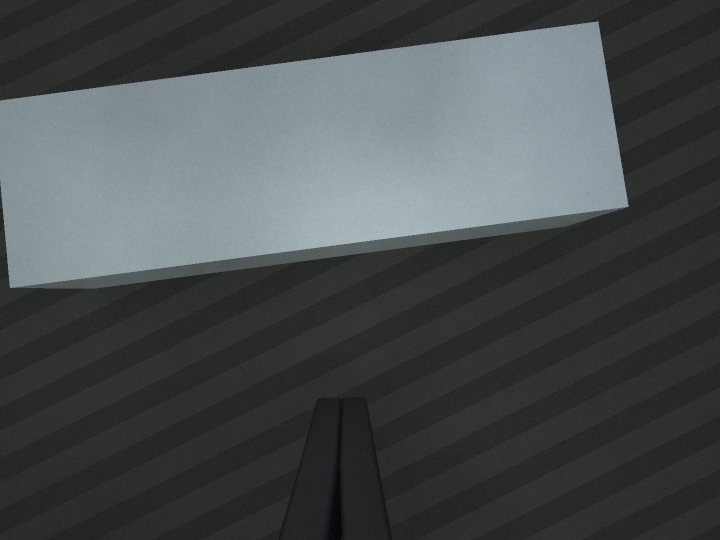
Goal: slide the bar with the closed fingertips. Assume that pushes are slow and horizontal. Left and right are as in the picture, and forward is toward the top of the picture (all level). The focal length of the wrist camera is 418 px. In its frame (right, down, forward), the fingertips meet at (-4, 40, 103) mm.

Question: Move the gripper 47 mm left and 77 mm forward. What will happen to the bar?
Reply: It slides, and turns clockwise by about 35° (seen from above).
